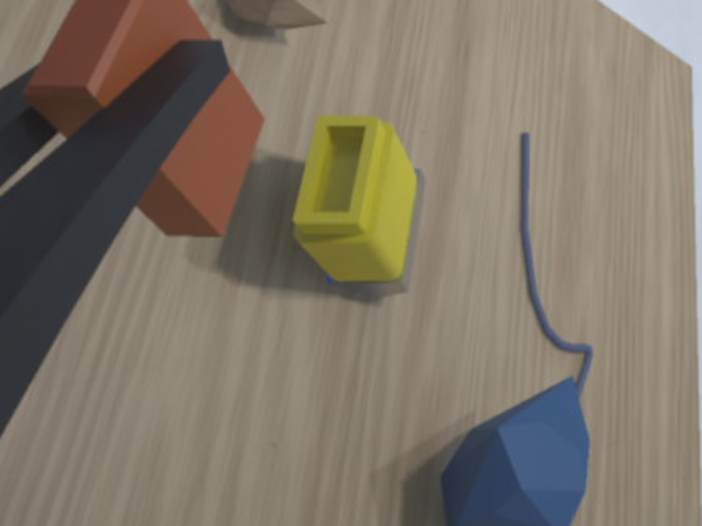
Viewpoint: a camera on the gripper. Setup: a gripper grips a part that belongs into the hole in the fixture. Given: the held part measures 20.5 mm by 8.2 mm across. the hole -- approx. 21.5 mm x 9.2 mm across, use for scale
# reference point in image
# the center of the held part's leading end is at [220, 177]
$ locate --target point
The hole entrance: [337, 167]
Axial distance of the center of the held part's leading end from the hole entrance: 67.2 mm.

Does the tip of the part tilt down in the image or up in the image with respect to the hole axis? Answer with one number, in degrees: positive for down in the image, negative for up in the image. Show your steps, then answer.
Tip at [220, 177]
30 mm back along its center line: [136, 74]
If it were straight, that would be at [138, 93]
The difference has a component of 19.8 px up in the image
At about 7.29 px/mm, that's 19.8 / 7.29 = 2.7 mm
Its back end leans asin(2.7 / 30) = 5° that way, so its tip points down in the image
So: 5

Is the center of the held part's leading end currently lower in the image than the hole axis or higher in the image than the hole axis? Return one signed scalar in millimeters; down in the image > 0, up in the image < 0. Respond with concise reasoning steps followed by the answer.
Tip at [220, 177], hole at [337, 167]
Gap along the axis ≈ 67.2 mm
Pushed straight in, it lands at [329, 290]
Its miss has a component of 125.2 px down in the image
Scale that way ≈ 4.42 px/mm
Offset = 125.2 / 4.42 = 28.3 mm
So: 28.3
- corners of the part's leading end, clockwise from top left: [219, 125], [259, 126], [220, 234], [177, 233]
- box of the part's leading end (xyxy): [177, 125, 259, 234]
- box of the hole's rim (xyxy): [307, 125, 366, 211]
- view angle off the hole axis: 27 deg
